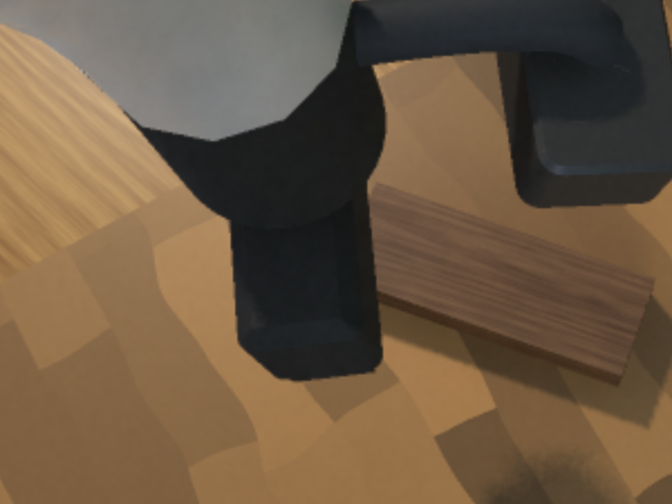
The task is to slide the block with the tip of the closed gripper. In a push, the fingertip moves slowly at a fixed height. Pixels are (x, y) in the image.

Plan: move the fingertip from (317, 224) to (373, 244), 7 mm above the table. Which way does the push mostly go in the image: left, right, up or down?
right

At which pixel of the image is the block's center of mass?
(497, 285)

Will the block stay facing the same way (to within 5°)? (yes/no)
yes
